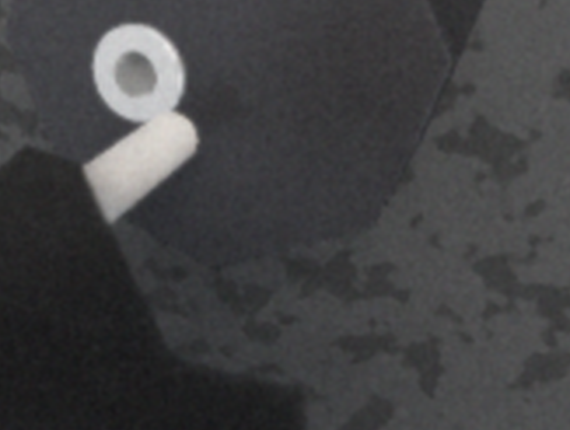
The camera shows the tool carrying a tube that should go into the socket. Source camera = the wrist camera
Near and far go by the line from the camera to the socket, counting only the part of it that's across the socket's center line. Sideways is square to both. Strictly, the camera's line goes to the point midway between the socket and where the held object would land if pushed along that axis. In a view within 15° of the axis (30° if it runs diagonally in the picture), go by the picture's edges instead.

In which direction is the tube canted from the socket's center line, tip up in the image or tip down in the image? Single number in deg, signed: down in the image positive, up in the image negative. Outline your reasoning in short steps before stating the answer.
Tip at [173, 136]
20 mm back along its center line: [107, 187]
If it were straight, that would be at [105, 183]
The difference has a component of 4.1 px down in the image
At about 7.43 px/mm, that's 4.1 / 7.43 = 0.6 mm
Its back end leans asin(0.6 / 20) = 2° that way, so its tip points up in the image
So: -2
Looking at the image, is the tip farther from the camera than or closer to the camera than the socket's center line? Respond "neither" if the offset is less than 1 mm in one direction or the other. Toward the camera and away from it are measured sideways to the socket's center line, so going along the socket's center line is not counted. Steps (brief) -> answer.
Tip at [173, 136], socket at [134, 75]
Gap along the axis ≈ 6.4 mm
Pushed straight in, it lands at [191, 124]
Its miss has a component of 22.1 px closer to the camera
Scale that way ≈ 5.16 px/mm
Offset = 22.1 / 5.16 = 4.3 mm
So: closer
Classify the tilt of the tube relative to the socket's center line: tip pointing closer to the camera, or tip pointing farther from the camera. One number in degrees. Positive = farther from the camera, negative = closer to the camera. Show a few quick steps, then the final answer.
Tip at [173, 136]
20 mm back along its center line: [107, 187]
If it were straight, that would be at [105, 183]
The difference has a component of 0.1 px farther from the camera
At about 5.73 px/mm, that's 0.1 / 5.73 = 0.0 mm
Its back end leans asin(0.0 / 20) = 0° that way
So: 0
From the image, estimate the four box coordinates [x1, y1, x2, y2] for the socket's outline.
[113, 50, 157, 98]
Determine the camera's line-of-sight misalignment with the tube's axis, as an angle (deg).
34°
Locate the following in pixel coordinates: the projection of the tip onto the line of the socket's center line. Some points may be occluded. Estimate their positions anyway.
[114, 85]
